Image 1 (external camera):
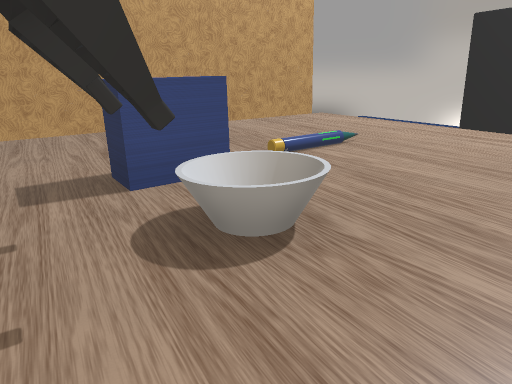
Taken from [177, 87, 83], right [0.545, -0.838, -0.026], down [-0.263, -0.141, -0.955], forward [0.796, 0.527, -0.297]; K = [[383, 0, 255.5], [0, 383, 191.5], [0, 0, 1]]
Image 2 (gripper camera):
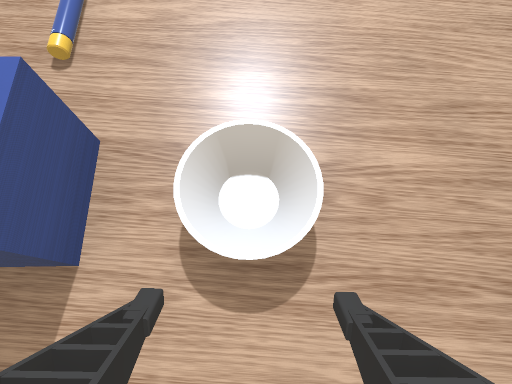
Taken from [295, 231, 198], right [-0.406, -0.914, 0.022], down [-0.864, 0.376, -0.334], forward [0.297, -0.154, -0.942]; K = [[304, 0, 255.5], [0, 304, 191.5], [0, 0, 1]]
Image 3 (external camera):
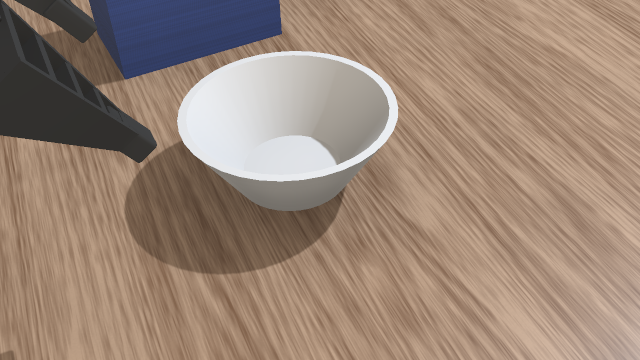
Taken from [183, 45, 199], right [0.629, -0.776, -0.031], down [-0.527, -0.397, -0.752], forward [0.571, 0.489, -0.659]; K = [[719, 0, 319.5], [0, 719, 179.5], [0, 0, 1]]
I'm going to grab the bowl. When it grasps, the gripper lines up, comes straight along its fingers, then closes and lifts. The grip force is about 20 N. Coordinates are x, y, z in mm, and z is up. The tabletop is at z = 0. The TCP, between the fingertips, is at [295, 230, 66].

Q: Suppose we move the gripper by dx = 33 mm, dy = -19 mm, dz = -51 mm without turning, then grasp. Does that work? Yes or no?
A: No

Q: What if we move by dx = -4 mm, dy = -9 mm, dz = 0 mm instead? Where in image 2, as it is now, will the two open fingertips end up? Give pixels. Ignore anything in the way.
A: [188, 297] and [357, 300]

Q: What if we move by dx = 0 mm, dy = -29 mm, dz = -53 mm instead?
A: [235, 276] and [352, 278]
